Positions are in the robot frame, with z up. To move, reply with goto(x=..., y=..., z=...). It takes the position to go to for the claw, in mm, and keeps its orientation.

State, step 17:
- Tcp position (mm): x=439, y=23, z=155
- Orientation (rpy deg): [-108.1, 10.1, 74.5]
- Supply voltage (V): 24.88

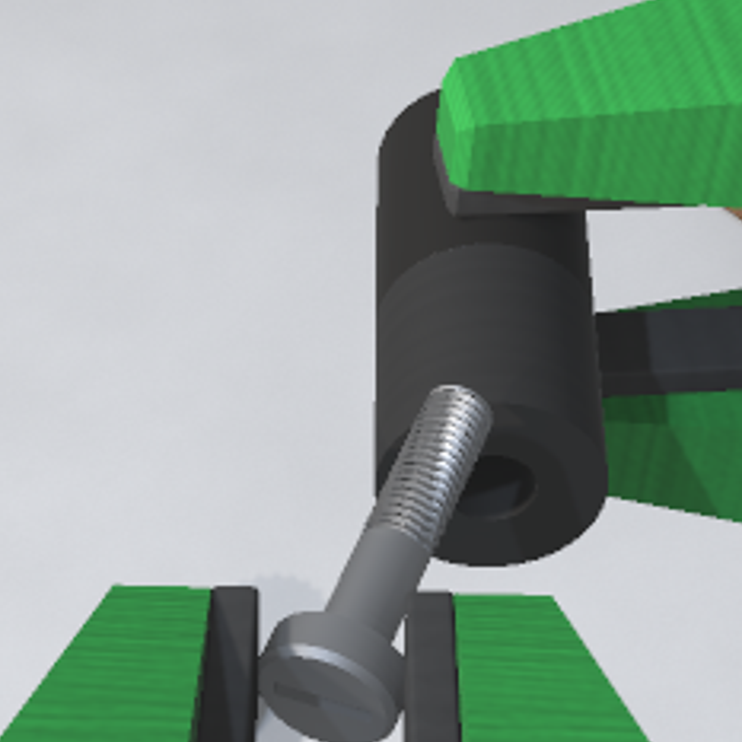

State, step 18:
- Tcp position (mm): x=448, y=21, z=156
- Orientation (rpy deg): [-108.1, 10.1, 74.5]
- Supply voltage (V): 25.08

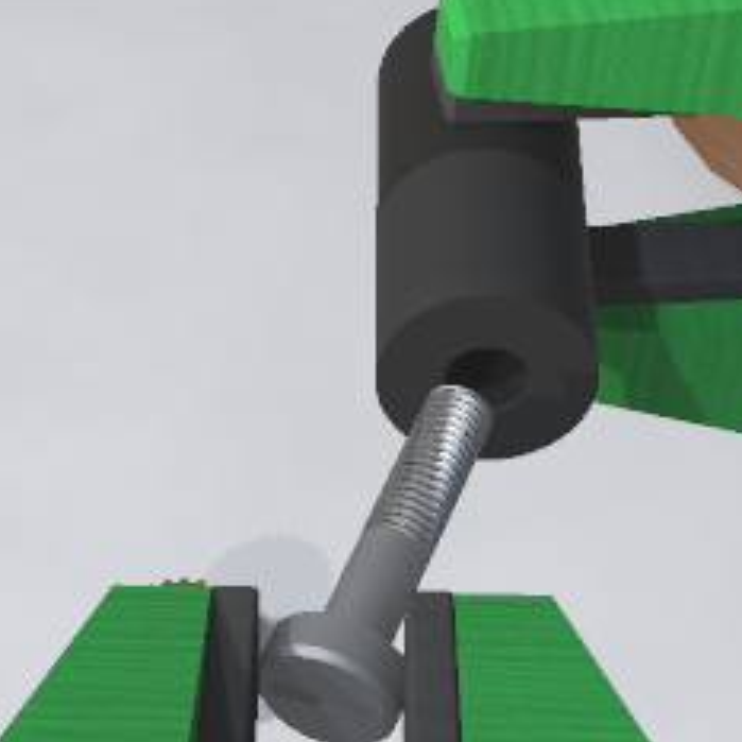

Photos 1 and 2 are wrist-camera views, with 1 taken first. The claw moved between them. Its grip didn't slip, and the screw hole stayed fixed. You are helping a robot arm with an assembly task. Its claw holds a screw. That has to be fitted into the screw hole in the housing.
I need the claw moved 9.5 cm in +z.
goto(x=448, y=21, z=251)
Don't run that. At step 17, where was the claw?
x=439, y=23, z=155
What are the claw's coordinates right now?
x=448, y=21, z=156
